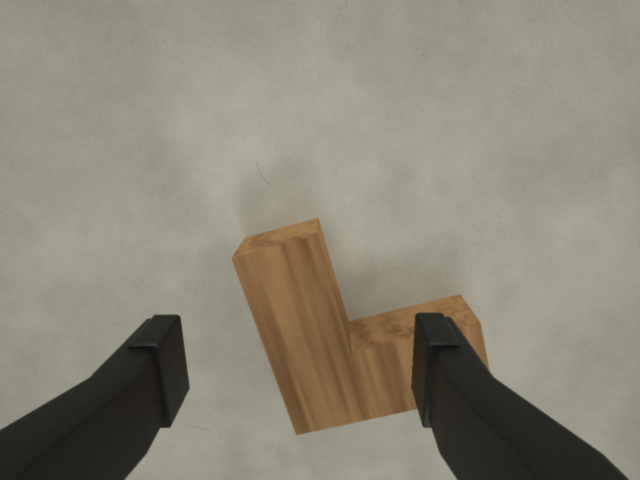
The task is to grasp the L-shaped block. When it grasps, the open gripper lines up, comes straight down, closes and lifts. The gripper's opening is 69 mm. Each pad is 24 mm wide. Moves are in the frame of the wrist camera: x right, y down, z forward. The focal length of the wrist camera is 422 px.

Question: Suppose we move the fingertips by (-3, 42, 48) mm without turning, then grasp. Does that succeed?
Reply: No

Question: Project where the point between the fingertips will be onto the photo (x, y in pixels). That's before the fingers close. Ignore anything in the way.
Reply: (297, 422)

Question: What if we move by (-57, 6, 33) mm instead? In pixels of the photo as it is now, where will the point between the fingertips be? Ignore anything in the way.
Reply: (154, 345)

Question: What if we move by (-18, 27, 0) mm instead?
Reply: (238, 440)

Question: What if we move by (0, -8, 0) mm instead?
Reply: (298, 327)

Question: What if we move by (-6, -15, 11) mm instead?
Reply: (281, 298)
